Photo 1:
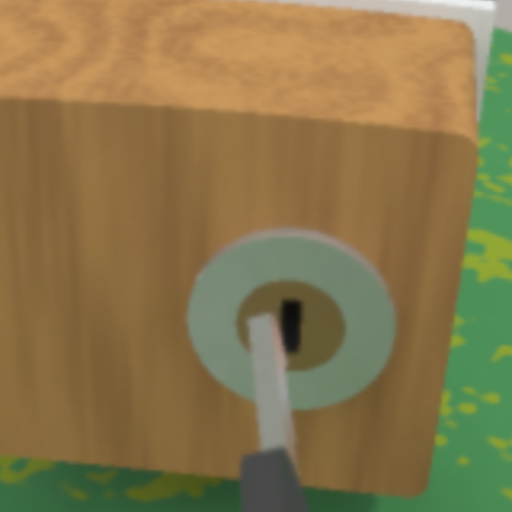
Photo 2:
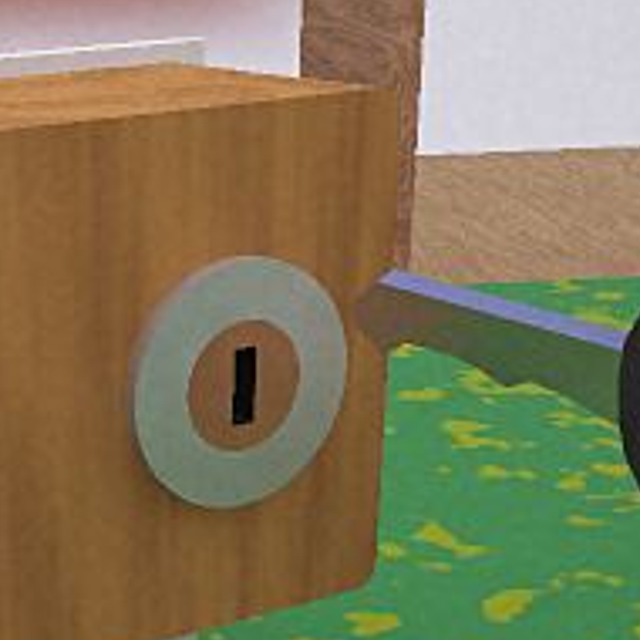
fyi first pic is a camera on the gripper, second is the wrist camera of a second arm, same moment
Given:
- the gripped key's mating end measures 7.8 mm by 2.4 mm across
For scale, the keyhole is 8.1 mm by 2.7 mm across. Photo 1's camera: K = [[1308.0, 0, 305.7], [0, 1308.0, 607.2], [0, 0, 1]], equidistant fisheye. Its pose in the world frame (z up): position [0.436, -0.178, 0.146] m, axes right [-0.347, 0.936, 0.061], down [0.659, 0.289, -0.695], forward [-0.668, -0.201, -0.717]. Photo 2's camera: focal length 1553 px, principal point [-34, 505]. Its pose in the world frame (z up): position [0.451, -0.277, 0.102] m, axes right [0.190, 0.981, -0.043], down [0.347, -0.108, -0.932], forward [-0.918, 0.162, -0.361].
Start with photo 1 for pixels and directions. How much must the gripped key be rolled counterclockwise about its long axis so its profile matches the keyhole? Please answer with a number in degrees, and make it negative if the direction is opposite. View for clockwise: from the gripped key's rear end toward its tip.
-17

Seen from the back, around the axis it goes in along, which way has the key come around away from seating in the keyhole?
Counterclockwise

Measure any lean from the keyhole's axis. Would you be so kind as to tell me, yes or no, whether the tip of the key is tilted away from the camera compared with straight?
No

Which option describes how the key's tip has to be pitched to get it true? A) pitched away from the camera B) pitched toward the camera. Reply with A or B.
A

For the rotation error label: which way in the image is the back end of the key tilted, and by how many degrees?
Right, 12°

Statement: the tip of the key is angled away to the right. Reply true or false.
false

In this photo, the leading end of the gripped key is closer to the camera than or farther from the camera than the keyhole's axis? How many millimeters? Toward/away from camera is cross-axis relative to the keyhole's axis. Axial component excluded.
Closer, 12.1 mm

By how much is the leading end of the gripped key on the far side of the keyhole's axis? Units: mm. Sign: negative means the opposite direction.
-12.1
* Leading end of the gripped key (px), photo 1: [266, 326]
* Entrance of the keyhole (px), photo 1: [290, 326]
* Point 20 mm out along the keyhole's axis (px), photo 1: [271, 423]
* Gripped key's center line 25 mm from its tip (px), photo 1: [285, 489]
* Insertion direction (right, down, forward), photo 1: [0.10, -0.71, 0.70]
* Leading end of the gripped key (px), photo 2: [362, 306]
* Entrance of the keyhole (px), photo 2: [244, 386]
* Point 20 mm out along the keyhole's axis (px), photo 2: [373, 439]
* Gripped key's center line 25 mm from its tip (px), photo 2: [619, 383]
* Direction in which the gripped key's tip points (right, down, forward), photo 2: [-0.60, -0.33, 0.73]
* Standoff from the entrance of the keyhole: 19.1 mm
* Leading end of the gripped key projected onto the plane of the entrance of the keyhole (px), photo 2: [236, 268]
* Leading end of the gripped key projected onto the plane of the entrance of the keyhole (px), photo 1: [285, 240]

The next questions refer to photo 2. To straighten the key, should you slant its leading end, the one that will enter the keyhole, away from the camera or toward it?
away

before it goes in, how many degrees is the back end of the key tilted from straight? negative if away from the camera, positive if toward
-12°
